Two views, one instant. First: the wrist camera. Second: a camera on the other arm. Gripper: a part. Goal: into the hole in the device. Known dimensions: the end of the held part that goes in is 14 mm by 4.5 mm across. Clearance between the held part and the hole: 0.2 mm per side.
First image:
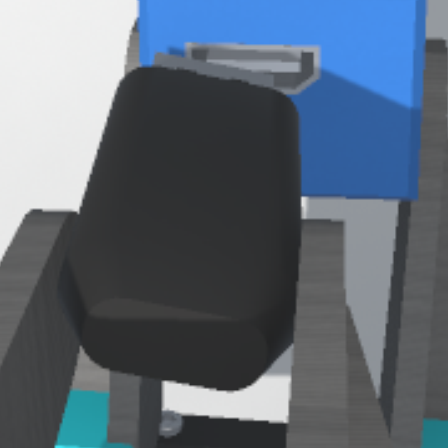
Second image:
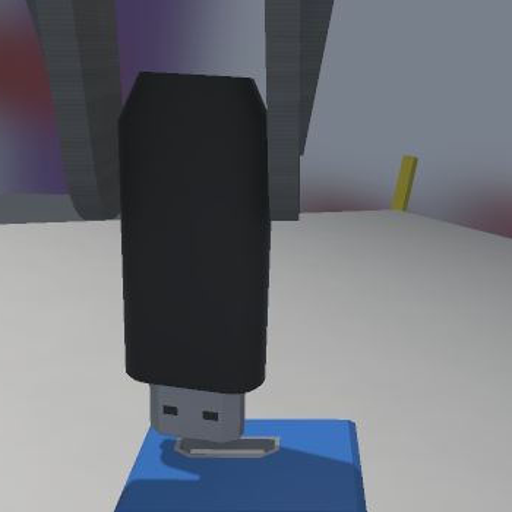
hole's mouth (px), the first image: (252, 68)
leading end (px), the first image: (211, 79)
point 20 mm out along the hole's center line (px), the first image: (238, 155)
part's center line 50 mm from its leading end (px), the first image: (175, 343)
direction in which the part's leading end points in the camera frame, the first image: [0.01, -0.30, 0.96]
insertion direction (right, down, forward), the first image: [0.06, -0.34, 0.94]
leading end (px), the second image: (195, 433)
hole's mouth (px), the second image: (227, 447)
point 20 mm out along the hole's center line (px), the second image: (221, 323)
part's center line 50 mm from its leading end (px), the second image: (196, 77)
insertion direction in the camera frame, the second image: [-0.01, 0.92, 0.39]
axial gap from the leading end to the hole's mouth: 3 mm
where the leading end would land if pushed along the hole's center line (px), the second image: (196, 447)
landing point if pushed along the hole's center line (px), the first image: (213, 69)

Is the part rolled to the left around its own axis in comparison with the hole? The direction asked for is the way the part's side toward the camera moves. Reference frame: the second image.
yes

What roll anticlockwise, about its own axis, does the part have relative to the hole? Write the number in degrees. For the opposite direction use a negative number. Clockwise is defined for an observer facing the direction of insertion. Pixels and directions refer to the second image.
-12

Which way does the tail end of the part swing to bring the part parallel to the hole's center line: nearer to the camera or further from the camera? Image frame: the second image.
nearer

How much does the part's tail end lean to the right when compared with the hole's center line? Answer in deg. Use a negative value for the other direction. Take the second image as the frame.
3

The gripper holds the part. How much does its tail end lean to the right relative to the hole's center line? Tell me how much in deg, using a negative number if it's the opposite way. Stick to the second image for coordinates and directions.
3
